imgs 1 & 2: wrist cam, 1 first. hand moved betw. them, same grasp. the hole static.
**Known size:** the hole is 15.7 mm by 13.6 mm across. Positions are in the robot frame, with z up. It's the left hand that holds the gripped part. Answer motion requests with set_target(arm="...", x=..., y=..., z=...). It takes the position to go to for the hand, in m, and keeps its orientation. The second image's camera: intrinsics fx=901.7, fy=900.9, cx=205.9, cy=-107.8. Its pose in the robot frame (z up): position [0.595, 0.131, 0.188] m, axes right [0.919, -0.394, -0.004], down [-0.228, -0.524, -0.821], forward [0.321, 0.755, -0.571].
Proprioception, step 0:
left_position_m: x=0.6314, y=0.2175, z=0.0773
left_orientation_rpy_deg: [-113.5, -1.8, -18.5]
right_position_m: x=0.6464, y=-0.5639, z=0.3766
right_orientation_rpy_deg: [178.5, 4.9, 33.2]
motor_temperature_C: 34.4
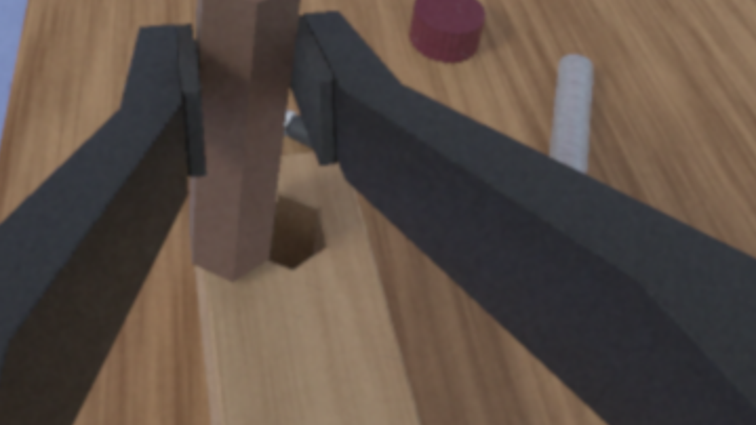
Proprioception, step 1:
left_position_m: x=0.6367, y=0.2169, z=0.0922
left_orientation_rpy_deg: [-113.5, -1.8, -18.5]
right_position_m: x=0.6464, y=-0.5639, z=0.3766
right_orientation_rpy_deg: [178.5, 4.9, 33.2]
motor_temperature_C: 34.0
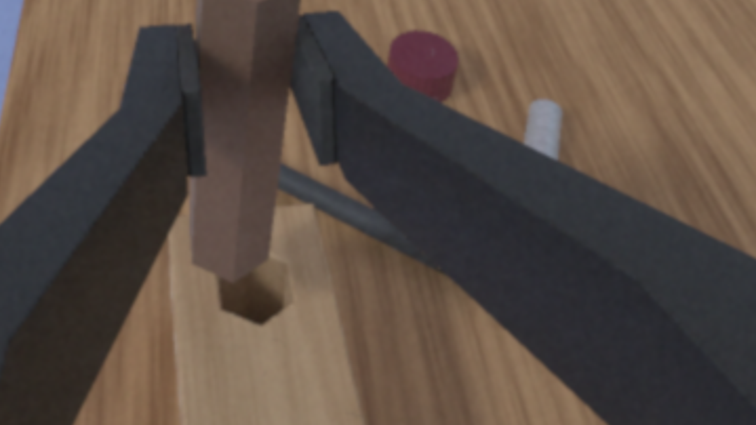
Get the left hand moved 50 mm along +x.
set_target(arm="left", x=0.6867, y=0.2169, z=0.0922)

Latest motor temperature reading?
34.0 C

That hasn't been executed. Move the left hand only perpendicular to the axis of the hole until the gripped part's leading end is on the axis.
set_target(arm="left", x=0.6423, y=0.2168, z=0.0922)
